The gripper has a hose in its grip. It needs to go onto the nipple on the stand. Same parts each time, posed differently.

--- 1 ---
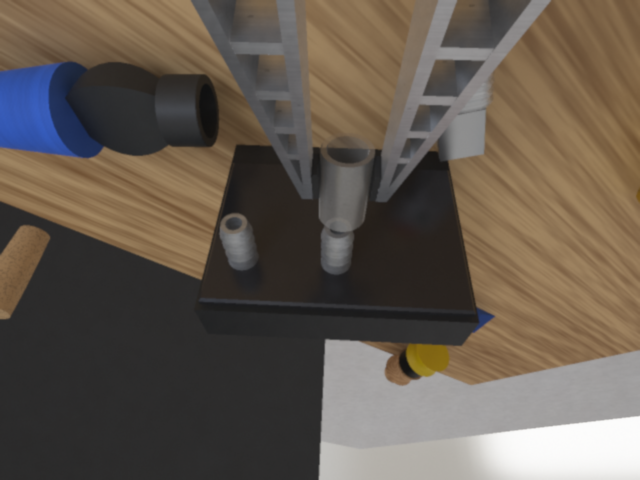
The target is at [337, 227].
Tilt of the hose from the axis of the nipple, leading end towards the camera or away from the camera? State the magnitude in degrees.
3.4° towards

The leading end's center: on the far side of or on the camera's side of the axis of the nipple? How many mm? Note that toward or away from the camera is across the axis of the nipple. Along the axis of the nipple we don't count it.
1.5 mm to the far side
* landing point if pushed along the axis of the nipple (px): [341, 224]
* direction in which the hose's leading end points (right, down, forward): [-0.02, 0.63, 0.78]

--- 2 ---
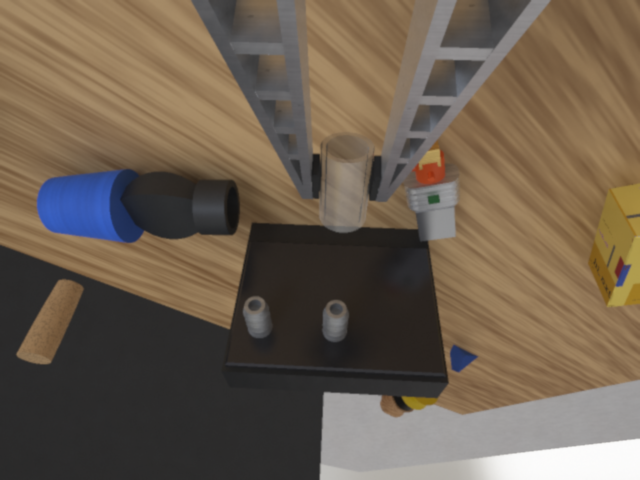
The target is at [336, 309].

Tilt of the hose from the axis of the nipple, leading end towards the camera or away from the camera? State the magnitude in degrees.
5.0° towards

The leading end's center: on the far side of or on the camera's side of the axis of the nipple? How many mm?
3.9 mm to the far side
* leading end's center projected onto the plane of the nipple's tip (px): [336, 301]
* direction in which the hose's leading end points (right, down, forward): [-0.01, 0.68, 0.73]

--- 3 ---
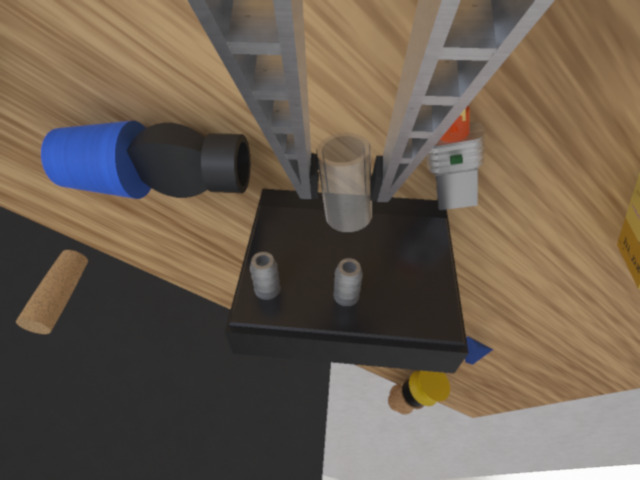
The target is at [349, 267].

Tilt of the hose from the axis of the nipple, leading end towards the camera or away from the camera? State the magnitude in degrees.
0.1° towards

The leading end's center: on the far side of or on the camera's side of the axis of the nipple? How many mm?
4.8 mm to the camera's side
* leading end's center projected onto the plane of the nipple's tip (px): [343, 276]
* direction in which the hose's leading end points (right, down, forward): [0.11, 0.64, 0.76]

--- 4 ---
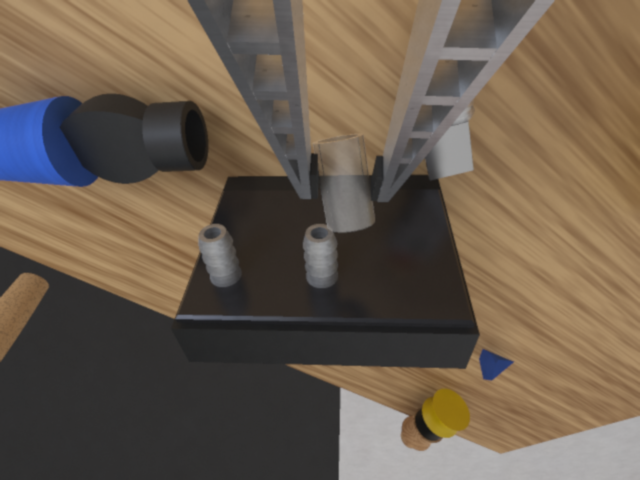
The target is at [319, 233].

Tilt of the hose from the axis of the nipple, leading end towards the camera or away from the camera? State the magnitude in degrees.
24.5° towards

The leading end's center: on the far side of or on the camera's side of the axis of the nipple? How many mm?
0.5 mm to the camera's side
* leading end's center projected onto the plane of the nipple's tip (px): [351, 232]
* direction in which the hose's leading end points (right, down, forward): [0.17, 0.93, 0.33]

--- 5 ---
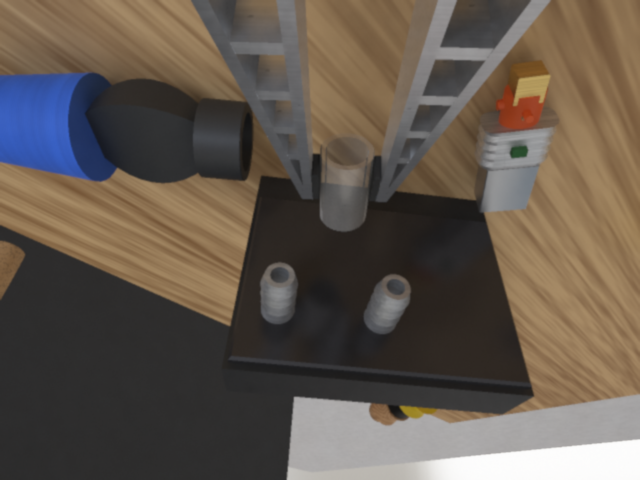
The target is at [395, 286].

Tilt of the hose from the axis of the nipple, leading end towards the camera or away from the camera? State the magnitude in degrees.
3.4° away

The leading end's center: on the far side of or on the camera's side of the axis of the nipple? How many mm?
18.3 mm to the far side
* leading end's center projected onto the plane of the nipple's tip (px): [340, 222]
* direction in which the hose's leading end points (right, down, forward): [0.00, 0.60, 0.80]

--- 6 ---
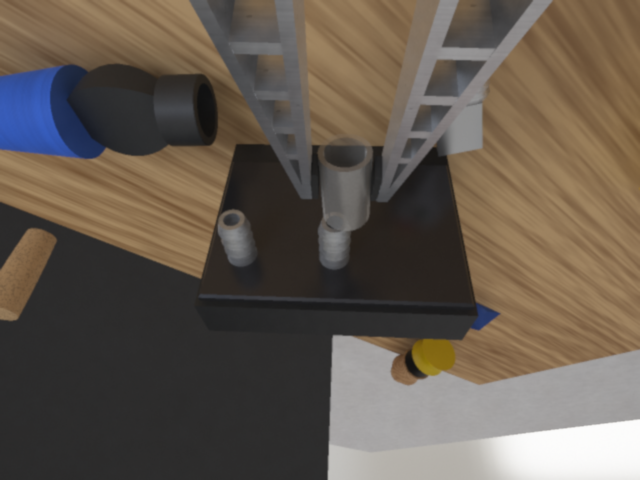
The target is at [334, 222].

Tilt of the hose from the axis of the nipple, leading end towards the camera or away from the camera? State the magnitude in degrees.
1.1° away

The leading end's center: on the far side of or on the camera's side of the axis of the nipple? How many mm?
0.2 mm to the far side
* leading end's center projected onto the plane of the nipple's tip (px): [345, 221]
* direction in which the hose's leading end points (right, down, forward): [0.07, 0.57, 0.82]

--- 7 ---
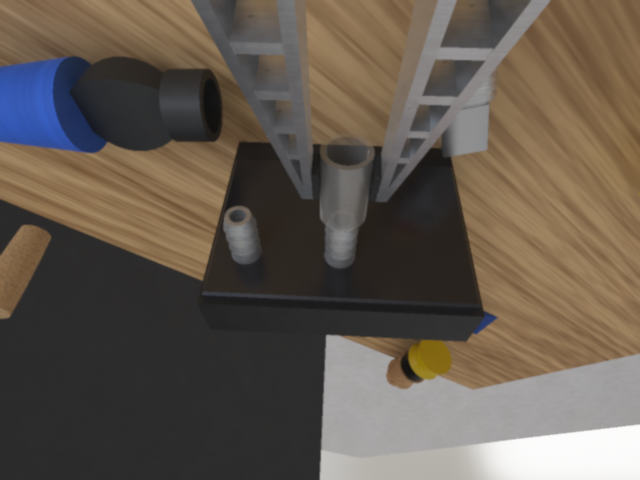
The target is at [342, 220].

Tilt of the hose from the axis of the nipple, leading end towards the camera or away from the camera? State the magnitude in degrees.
0.0°

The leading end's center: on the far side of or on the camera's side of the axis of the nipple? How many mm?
0.0 mm
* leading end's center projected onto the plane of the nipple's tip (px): [342, 220]
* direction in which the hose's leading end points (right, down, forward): [0.00, 0.60, 0.80]

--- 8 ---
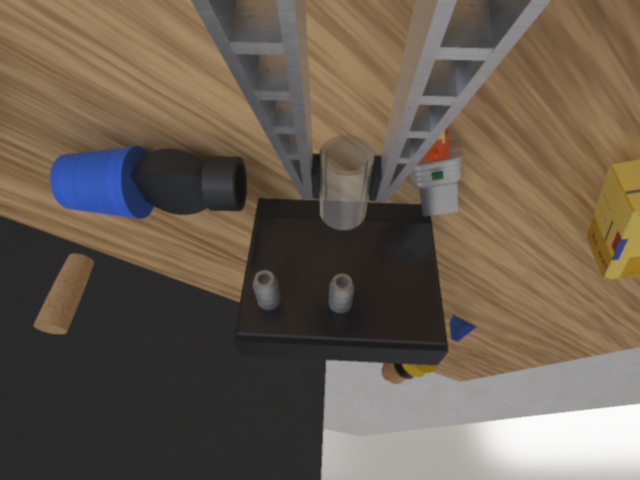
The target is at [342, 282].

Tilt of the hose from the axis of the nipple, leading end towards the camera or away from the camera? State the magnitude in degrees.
2.8° away

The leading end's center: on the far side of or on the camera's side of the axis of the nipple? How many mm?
3.7 mm to the camera's side
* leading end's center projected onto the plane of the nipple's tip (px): [337, 288]
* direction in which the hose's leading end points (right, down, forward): [0.00, 0.52, 0.86]
